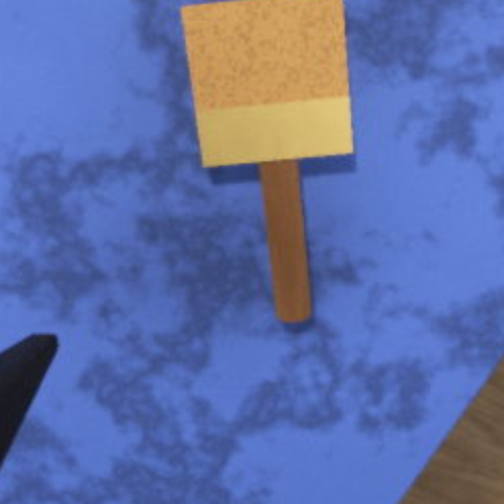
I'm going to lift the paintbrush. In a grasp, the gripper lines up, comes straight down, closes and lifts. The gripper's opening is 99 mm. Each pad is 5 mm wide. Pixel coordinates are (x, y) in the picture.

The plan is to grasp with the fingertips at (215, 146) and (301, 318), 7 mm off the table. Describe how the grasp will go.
A finger hits the paintbrush on the way in.
